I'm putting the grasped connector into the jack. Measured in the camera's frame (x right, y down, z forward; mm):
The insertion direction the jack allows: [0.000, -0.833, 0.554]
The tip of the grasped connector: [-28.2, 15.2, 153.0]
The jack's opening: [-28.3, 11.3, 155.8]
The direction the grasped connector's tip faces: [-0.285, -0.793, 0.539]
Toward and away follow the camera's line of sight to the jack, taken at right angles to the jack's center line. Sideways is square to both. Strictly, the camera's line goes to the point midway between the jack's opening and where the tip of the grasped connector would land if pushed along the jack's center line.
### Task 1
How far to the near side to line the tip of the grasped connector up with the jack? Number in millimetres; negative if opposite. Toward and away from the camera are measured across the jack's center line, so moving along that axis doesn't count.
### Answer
-0.2
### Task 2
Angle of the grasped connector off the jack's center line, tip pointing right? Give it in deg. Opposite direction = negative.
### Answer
-16
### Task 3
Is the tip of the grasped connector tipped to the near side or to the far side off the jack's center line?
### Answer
Far side
